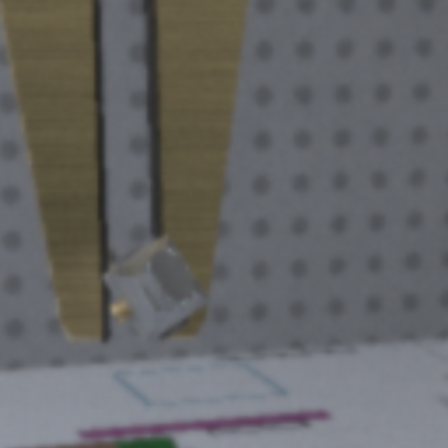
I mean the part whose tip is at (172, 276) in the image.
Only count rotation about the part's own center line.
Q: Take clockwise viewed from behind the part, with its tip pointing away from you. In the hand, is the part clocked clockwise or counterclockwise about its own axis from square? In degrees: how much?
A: Clockwise, 32°
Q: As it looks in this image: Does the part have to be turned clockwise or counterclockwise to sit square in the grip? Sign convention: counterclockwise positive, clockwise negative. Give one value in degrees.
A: -32
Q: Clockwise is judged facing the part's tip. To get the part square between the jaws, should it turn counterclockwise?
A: No
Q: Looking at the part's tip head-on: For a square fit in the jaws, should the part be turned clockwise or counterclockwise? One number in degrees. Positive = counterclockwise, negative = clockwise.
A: -32
